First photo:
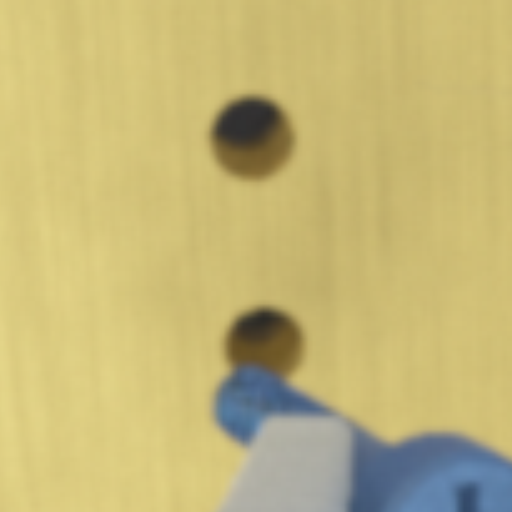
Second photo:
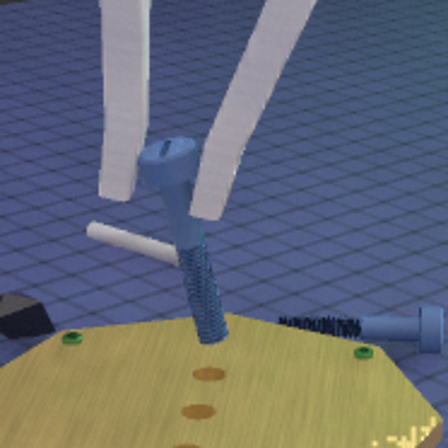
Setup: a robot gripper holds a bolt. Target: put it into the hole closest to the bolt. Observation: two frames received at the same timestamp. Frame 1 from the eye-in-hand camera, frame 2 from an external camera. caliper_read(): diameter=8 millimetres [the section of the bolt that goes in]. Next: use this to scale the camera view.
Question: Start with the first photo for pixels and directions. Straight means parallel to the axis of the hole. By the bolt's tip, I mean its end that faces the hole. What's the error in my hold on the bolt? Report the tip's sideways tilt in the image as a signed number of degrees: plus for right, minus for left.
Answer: -16°
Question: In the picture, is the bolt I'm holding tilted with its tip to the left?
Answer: Yes
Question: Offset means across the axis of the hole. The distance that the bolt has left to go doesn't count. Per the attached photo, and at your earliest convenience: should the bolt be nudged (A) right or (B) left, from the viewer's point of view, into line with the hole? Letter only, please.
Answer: A
